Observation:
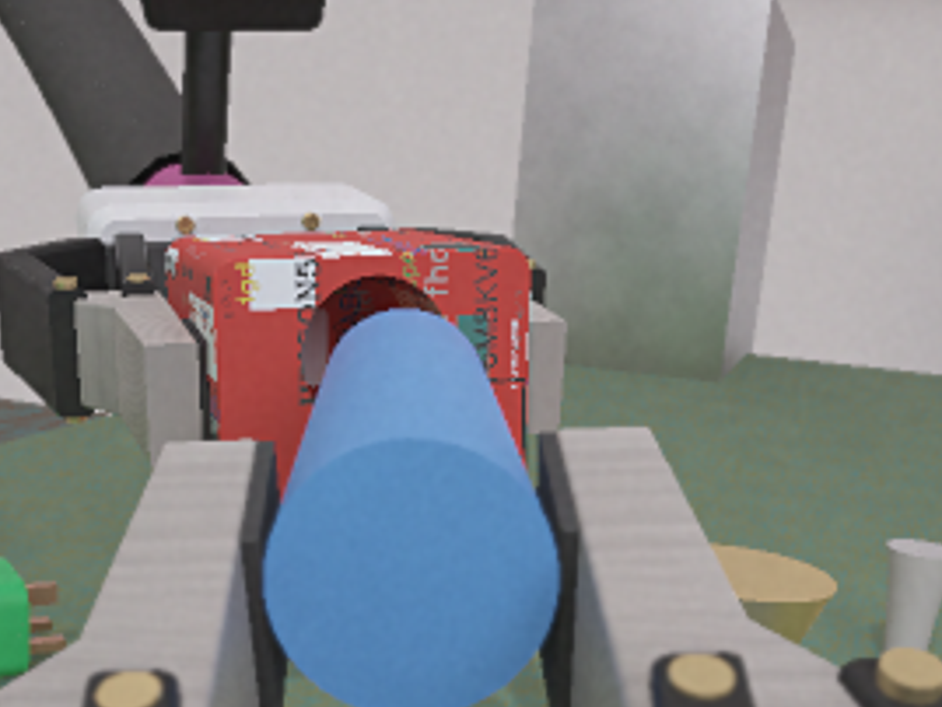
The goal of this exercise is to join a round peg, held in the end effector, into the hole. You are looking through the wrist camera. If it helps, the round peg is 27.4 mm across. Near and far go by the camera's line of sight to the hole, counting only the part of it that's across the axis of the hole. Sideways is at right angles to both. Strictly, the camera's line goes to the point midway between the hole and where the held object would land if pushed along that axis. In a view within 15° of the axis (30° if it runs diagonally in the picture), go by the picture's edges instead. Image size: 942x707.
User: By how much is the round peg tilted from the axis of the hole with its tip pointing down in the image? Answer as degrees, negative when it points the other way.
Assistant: -9

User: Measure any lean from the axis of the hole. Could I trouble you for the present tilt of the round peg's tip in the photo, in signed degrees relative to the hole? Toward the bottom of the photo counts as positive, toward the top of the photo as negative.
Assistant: -9°

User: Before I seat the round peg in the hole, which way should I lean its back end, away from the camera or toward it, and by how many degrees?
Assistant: Away from the camera, by 17 degrees.

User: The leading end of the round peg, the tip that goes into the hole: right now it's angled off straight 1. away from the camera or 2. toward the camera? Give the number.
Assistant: 1

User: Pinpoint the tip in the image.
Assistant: [404, 389]

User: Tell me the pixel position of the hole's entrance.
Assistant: [377, 353]

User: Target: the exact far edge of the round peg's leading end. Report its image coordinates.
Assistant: [473, 430]

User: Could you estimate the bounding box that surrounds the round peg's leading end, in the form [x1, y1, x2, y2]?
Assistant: [324, 309, 484, 467]

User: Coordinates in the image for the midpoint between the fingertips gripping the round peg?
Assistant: [409, 530]

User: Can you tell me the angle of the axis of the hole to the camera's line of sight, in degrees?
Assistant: 20

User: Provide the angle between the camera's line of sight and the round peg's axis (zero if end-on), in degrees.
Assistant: 11

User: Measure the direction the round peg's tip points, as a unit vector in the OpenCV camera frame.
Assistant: [0.00, -0.26, 0.97]

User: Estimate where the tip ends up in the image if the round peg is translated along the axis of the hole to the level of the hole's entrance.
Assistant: [365, 368]

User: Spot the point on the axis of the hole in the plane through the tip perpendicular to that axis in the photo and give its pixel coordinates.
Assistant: [417, 373]

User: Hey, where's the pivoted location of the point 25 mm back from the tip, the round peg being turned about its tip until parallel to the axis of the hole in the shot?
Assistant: [458, 419]
